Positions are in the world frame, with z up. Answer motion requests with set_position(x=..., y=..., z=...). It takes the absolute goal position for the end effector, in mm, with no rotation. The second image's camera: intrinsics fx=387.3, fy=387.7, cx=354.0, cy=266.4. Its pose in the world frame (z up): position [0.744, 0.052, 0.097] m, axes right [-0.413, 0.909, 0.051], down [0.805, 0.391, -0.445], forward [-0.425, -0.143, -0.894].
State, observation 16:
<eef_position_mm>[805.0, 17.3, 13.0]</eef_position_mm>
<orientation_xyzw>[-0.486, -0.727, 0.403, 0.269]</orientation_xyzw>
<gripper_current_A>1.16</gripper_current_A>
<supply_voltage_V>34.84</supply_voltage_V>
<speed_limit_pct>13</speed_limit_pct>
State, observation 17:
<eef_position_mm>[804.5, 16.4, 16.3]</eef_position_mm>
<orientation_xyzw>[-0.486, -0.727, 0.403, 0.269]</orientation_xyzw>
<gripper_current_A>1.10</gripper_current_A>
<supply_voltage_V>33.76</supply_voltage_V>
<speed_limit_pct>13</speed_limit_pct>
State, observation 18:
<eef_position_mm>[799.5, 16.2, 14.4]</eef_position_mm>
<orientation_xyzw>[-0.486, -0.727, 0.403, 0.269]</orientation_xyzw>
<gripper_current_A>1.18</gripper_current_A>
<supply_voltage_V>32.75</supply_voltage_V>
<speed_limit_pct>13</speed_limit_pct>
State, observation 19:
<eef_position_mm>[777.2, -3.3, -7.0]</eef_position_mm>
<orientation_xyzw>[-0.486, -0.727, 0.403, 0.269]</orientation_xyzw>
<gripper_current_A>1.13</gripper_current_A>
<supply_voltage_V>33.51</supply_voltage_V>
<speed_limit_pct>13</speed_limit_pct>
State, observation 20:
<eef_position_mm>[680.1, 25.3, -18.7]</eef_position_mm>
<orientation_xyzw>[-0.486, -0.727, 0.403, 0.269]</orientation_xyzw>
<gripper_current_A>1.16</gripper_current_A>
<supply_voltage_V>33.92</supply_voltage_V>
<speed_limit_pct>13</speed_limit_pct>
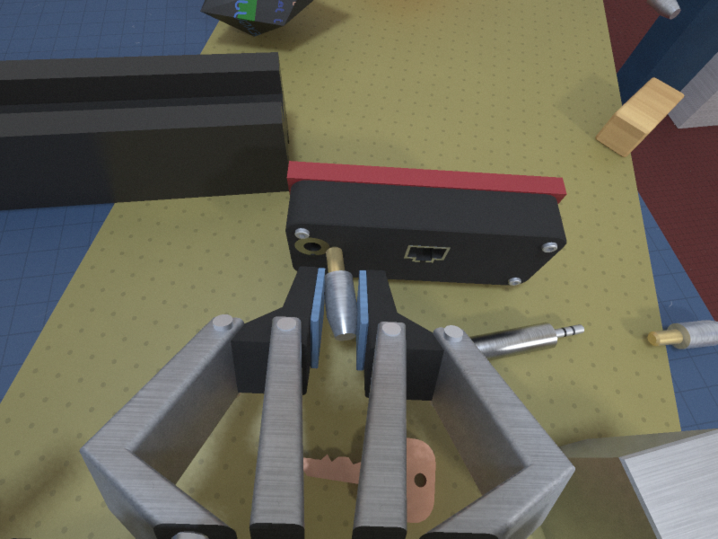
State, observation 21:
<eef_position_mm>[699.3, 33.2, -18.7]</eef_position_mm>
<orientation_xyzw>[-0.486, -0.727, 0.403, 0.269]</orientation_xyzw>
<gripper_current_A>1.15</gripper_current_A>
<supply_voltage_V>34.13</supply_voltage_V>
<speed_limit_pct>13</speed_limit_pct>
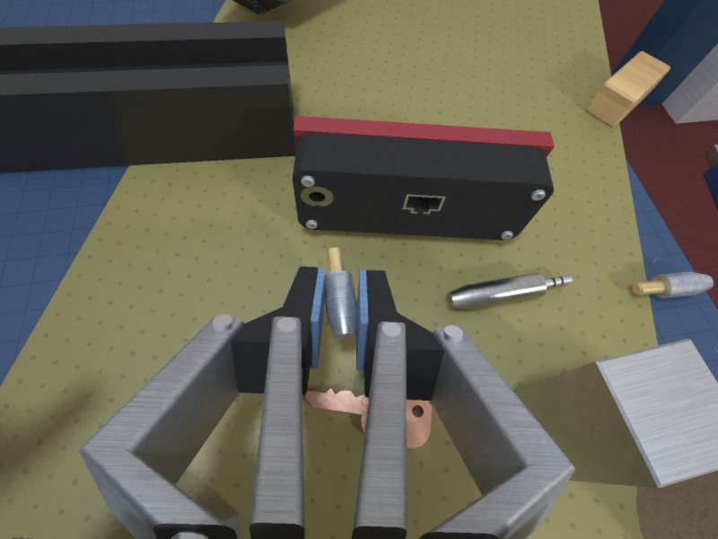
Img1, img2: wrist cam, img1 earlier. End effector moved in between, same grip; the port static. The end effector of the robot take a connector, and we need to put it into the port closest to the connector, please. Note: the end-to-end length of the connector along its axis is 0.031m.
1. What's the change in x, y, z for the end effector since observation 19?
[-77.9, 36.5, -11.7]
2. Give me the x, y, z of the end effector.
[699.3, 33.2, -18.7]
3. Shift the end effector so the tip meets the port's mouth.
set_position(x=682.4, y=18.3, z=-18.3)
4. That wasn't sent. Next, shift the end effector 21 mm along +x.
set_position(x=720.3, y=33.2, z=-18.7)
